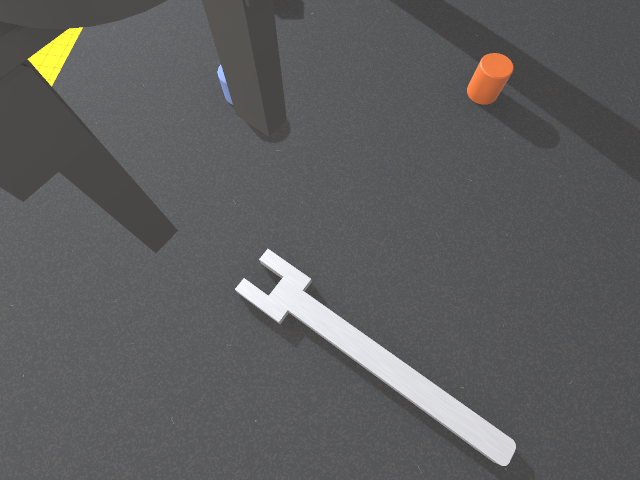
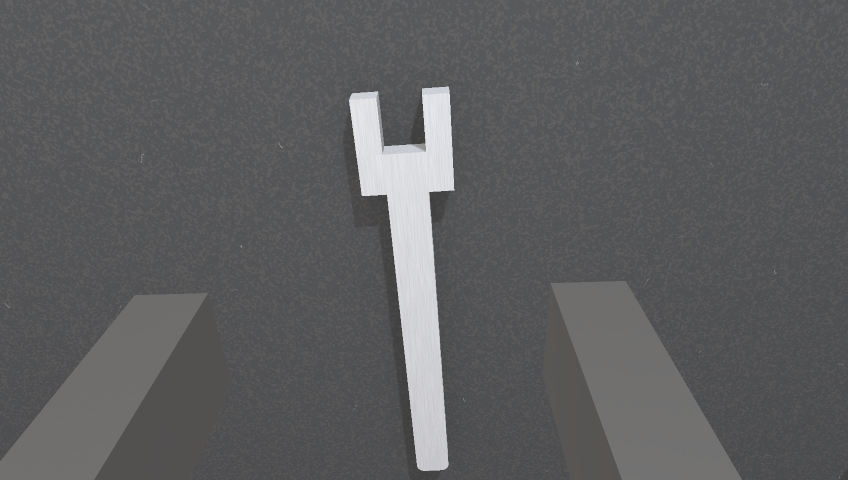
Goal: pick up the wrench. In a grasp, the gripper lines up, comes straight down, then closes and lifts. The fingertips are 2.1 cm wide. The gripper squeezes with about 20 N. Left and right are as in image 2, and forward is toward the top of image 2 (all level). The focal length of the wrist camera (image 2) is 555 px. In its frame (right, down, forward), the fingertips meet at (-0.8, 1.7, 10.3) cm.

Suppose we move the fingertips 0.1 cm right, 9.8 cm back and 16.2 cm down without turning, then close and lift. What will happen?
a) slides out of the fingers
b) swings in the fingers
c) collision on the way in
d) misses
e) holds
e

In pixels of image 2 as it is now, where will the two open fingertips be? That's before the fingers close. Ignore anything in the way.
(354, 290) and (468, 287)

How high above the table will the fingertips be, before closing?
0.6 cm
